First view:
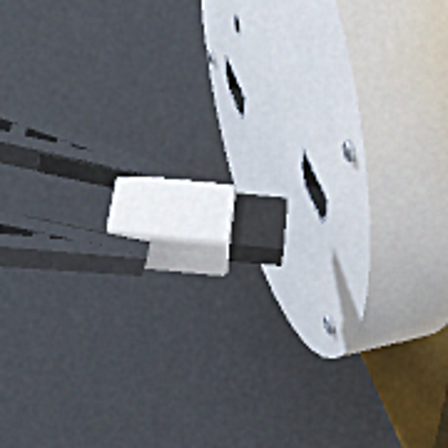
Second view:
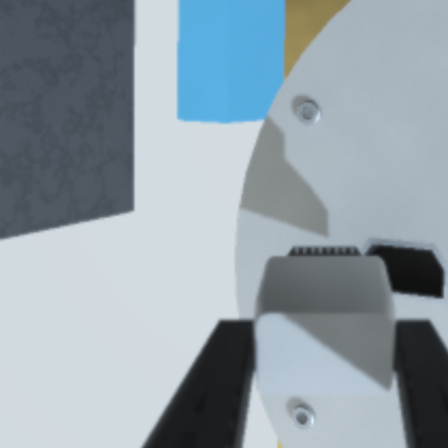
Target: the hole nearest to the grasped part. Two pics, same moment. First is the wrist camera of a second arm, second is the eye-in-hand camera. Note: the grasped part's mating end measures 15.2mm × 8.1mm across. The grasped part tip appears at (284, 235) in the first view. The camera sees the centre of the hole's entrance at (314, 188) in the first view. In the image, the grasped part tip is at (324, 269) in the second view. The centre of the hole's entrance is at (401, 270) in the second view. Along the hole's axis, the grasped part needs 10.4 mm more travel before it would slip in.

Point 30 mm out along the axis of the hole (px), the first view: (184, 216)
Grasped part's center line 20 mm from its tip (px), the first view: (192, 226)
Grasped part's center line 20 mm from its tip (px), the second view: (324, 308)
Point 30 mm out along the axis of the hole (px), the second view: (341, 317)
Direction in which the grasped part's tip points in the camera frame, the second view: [0.00, -0.09, 1.00]
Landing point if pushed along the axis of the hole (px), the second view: (345, 257)
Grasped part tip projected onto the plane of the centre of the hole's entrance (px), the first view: (329, 225)
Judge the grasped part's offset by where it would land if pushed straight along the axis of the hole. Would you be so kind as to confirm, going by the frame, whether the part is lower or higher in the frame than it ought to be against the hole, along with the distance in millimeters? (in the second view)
Higher, 1.5 mm
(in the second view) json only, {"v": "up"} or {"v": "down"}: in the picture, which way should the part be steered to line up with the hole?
{"v": "down"}
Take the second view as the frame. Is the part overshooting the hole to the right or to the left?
left
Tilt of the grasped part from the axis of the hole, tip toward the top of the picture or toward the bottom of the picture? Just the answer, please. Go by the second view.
Up
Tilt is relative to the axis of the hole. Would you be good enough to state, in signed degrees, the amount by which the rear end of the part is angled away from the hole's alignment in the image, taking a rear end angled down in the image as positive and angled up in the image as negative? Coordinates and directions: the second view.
+2°
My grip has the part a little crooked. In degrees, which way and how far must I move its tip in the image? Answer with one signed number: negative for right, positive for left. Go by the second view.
-22°
